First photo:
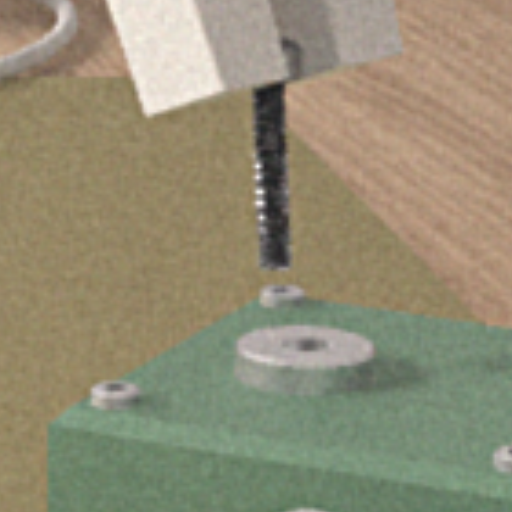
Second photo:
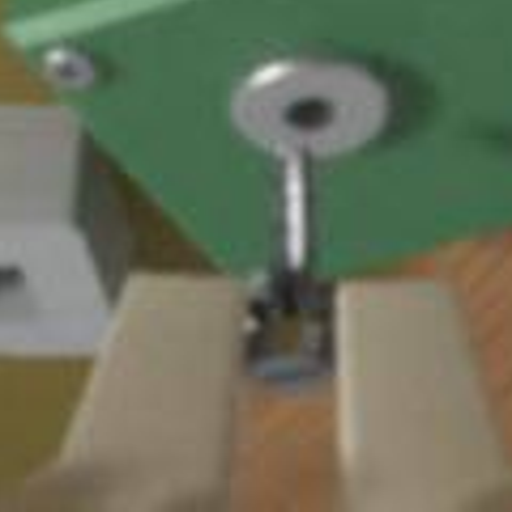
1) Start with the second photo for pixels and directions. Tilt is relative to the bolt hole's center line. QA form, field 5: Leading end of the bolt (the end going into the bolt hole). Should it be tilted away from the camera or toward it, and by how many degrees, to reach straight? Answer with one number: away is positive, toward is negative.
-2.7°
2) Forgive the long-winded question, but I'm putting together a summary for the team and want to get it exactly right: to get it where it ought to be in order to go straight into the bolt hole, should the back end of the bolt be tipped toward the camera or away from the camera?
Away
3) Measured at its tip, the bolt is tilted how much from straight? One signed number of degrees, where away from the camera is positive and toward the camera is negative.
+2.7°
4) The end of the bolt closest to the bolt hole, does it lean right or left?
It leans right.
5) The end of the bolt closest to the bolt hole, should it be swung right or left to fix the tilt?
It should be swung left.
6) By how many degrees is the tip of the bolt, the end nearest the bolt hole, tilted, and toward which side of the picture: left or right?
2.8° to the right
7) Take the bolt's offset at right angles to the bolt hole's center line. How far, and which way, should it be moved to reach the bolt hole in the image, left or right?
1.8 mm right
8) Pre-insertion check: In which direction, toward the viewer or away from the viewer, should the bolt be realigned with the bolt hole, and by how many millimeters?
Away from the viewer, 3.4 mm
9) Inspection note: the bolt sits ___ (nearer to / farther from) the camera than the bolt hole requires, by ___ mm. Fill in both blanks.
Nearer to, 3.4 mm
